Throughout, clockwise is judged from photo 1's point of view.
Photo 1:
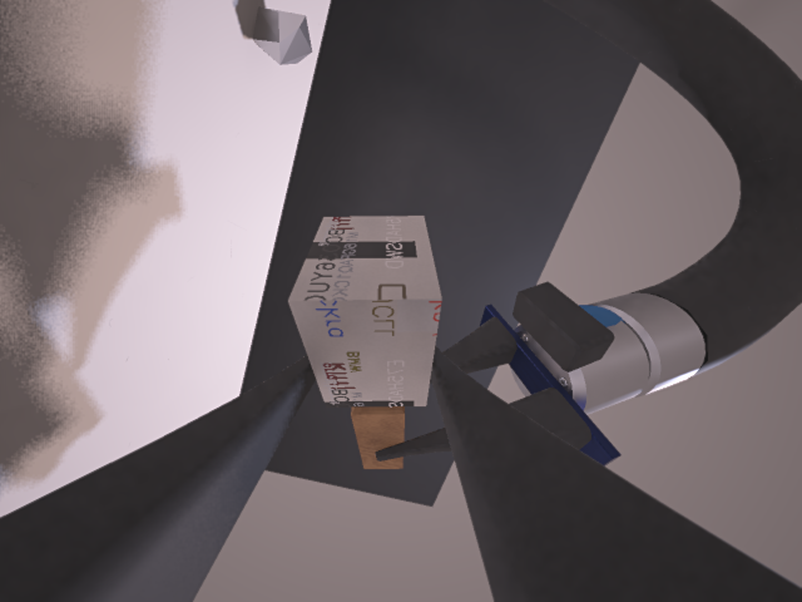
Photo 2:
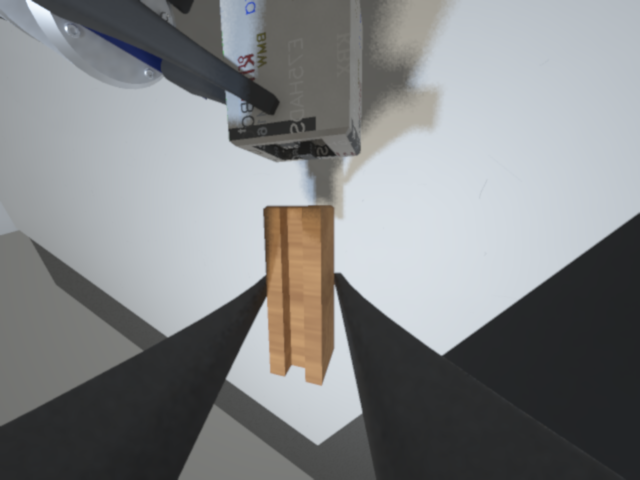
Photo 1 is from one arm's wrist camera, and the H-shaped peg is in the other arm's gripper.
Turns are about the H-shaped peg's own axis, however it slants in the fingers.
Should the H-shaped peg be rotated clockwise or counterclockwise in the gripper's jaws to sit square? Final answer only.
Counterclockwise
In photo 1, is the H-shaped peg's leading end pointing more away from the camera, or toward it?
Toward
